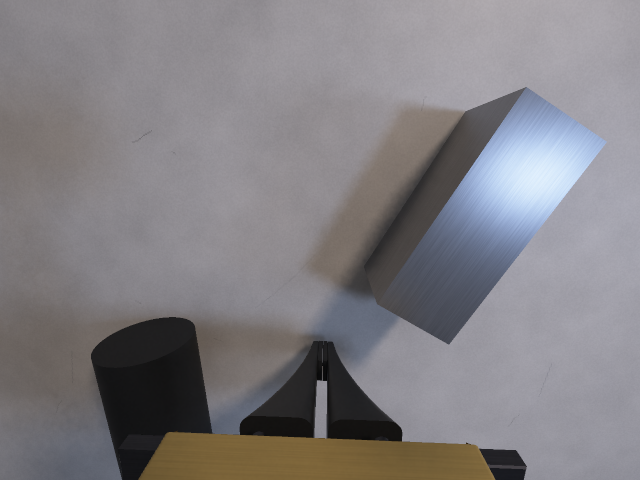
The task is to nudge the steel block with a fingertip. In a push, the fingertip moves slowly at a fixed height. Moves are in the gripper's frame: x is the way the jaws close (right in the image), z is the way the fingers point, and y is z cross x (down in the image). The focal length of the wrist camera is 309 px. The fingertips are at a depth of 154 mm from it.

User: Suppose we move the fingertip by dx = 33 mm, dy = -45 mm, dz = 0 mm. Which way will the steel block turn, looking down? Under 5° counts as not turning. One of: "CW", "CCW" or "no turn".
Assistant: no turn
